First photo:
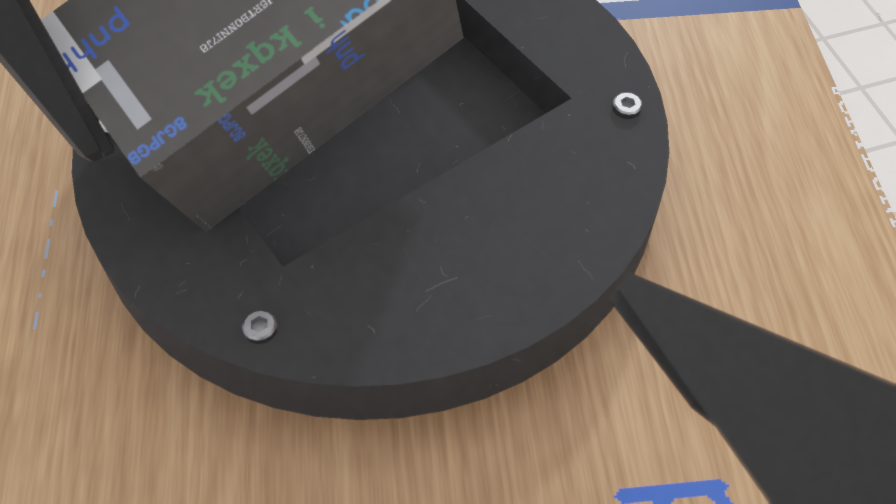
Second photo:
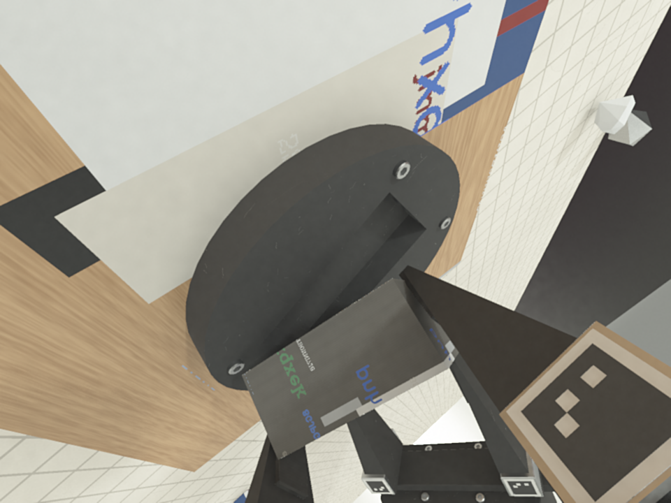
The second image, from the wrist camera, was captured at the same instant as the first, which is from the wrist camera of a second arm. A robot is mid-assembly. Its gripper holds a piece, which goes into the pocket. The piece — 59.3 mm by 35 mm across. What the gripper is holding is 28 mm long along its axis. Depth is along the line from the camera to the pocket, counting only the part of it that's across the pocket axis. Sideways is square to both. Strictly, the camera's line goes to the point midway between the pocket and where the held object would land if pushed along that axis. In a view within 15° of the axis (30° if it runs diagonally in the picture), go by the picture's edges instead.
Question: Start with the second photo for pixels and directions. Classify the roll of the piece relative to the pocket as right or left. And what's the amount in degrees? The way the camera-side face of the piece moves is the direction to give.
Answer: 0.0°

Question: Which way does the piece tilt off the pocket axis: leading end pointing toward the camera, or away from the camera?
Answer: toward

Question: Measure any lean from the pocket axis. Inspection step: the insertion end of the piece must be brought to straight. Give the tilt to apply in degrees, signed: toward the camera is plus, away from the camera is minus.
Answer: -13.2°

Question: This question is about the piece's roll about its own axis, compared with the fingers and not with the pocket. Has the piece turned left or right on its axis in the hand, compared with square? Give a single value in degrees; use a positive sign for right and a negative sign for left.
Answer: -1.3

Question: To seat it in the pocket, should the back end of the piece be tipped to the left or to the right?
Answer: right

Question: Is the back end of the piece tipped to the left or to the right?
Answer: left

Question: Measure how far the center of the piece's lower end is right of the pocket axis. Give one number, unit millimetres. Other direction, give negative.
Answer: -15.1

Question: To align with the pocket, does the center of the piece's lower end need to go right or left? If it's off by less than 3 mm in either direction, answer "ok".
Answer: right
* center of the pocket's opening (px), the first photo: (372, 108)
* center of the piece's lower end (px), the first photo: (284, 69)
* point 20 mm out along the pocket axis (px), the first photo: (366, 33)
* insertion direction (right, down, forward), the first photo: [0.00, 0.56, 0.83]
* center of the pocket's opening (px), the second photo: (351, 281)
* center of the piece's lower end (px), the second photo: (334, 325)
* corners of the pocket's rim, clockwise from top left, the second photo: (389, 192), (426, 228), (323, 345), (260, 344)
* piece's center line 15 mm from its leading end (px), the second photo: (355, 365)
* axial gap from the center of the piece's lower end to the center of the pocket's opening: 10.9 mm
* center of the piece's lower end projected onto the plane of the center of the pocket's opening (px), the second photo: (316, 304)
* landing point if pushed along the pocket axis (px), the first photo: (291, 107)
